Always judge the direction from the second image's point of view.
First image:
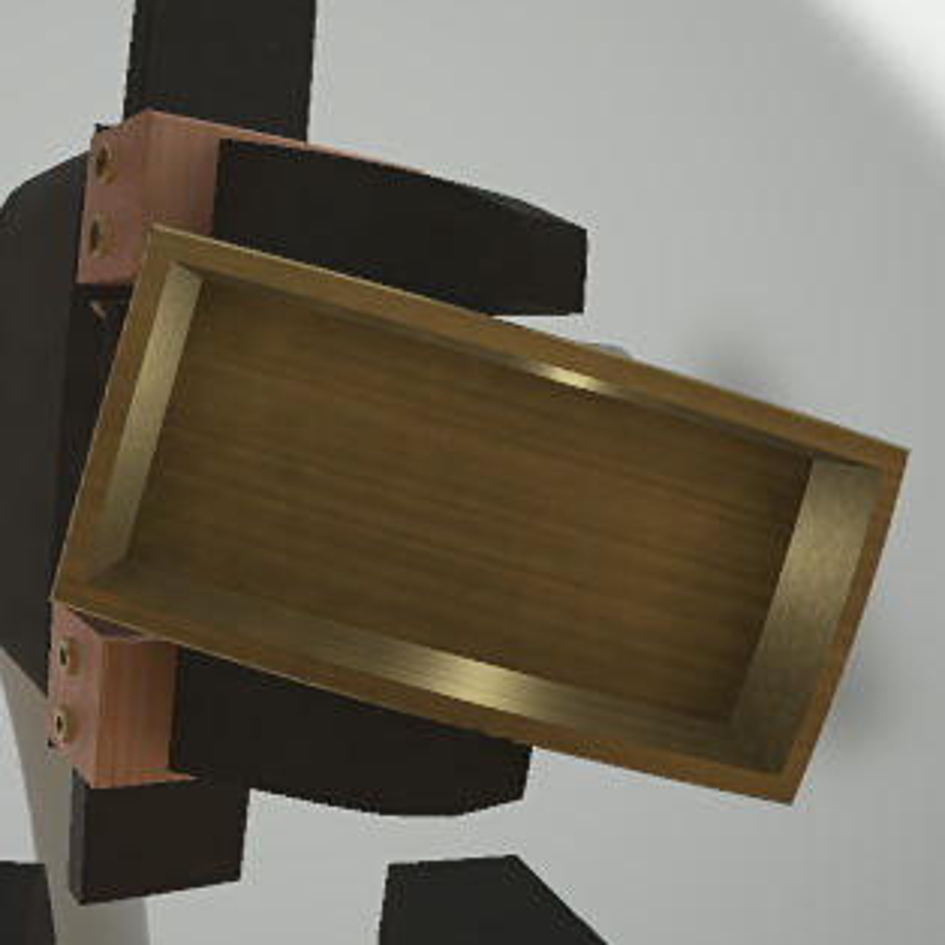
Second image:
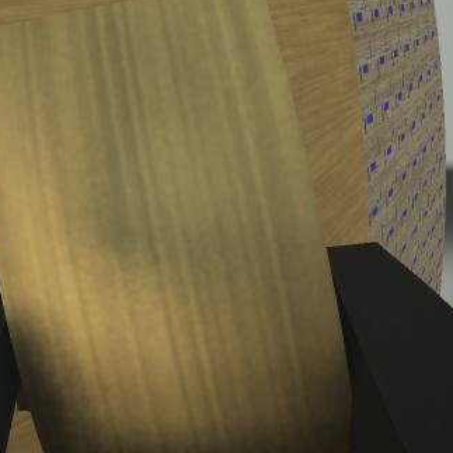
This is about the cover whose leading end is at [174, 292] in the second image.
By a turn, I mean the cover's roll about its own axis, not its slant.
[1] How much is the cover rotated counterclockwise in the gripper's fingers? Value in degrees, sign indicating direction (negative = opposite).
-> 11

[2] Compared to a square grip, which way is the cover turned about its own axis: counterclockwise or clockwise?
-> counterclockwise
